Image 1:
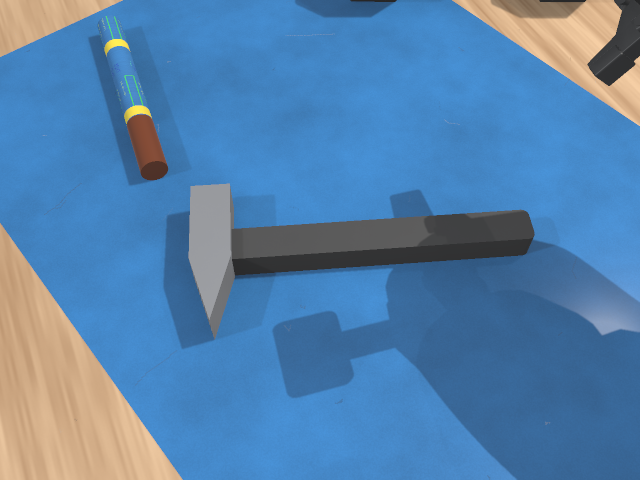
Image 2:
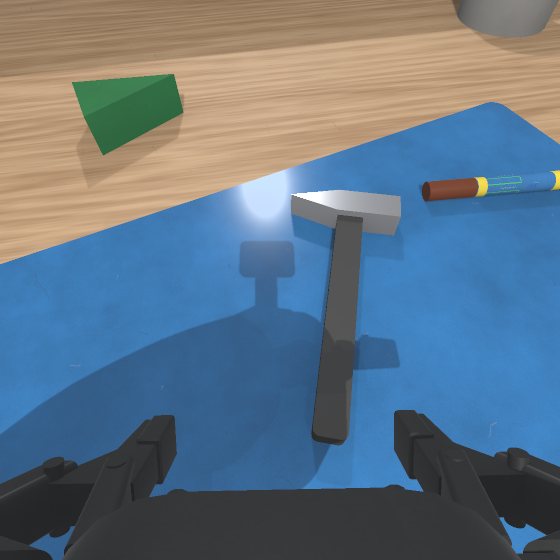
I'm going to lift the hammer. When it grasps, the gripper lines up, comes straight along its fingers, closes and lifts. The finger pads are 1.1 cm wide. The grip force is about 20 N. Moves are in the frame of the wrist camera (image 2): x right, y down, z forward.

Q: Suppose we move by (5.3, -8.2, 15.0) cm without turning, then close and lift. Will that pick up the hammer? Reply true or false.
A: false

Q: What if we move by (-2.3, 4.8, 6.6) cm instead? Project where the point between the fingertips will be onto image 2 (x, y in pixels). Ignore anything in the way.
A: (235, 475)

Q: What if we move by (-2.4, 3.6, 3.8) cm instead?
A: (225, 482)

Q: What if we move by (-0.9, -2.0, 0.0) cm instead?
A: (254, 368)

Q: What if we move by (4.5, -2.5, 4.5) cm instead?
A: (386, 331)

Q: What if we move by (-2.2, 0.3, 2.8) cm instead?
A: (226, 409)

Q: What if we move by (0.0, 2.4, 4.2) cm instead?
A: (283, 448)

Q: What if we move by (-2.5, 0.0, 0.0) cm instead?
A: (204, 432)

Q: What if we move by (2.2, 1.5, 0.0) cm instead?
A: (353, 479)
